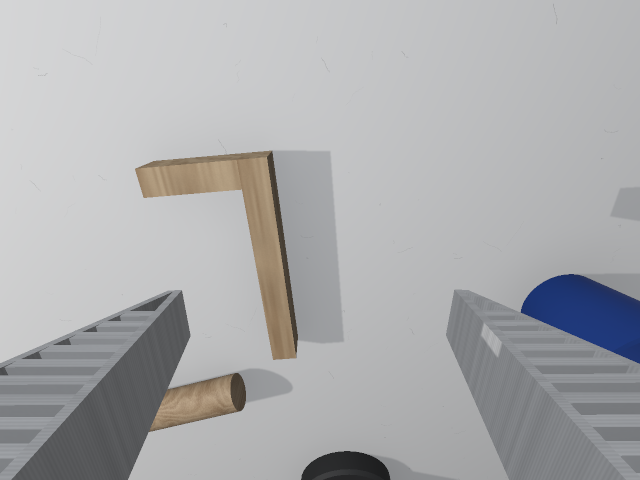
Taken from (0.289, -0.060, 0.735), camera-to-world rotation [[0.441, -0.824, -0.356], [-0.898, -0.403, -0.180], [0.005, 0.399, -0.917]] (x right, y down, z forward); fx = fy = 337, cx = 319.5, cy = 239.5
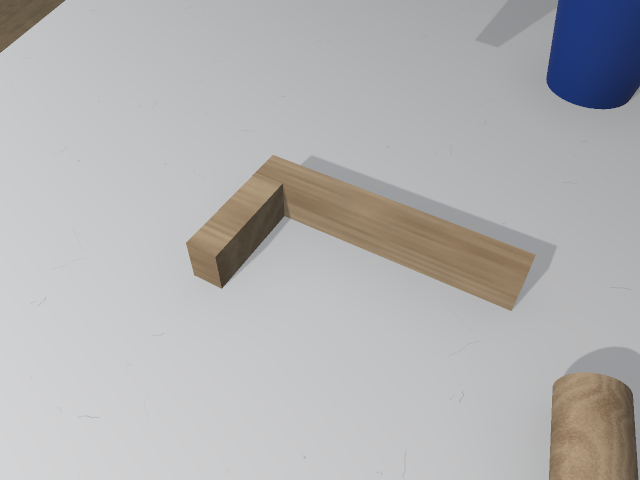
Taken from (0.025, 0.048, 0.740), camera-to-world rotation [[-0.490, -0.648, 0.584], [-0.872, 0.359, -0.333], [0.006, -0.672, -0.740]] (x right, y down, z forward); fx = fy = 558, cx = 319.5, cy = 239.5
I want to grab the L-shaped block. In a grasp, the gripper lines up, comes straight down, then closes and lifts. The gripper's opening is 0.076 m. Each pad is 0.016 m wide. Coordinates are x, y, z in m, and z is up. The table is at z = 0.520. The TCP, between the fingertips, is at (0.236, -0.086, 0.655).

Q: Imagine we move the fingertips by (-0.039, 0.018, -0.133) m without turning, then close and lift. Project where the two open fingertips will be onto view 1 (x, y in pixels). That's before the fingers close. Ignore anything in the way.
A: (214, 230) and (325, 230)

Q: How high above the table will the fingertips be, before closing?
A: 0.002 m

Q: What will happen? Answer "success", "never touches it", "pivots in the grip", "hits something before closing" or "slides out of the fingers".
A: success

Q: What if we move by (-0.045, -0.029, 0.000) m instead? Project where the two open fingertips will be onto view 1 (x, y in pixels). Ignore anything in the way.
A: (228, 440) and (444, 439)
